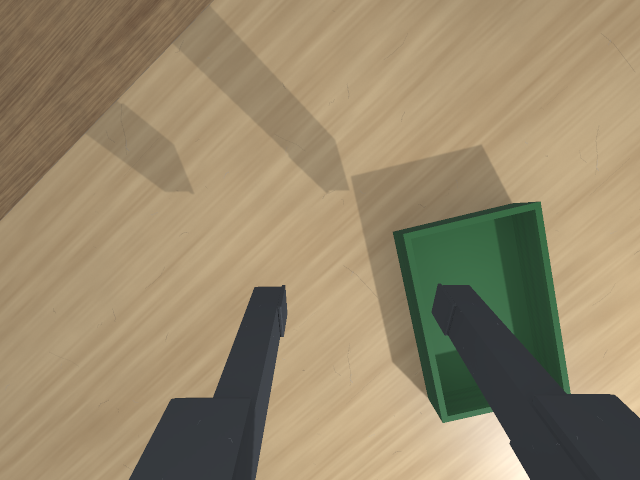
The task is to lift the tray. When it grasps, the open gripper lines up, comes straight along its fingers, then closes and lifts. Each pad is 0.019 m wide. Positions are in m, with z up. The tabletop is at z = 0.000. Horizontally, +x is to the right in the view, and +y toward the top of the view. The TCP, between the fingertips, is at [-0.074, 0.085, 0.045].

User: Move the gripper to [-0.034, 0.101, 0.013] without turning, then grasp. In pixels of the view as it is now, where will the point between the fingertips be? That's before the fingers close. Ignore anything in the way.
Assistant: [413, 260]

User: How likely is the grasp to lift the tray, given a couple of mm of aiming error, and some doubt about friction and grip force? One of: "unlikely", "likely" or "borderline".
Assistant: likely

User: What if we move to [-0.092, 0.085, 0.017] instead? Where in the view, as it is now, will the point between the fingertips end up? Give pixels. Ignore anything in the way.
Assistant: [325, 284]

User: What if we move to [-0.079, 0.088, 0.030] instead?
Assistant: [347, 285]
